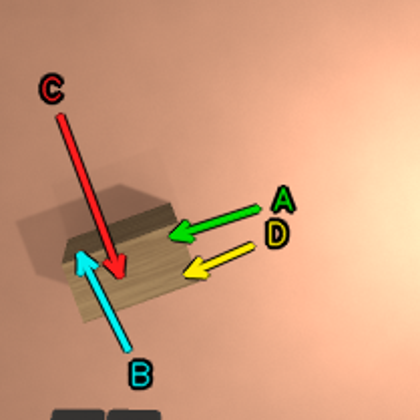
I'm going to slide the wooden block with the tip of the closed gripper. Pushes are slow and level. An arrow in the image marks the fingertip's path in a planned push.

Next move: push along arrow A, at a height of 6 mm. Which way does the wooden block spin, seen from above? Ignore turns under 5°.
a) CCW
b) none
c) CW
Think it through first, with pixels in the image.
The push goes from (257, 208) to (173, 236).
In the image, it goes mostly left.
The center of mass is at (129, 259). Projected to the push's height, it's at (129, 251).
The push's line passes through the center of mass.
Pushing left, through the center of mass, slides it with almost no turn.
Answer: b
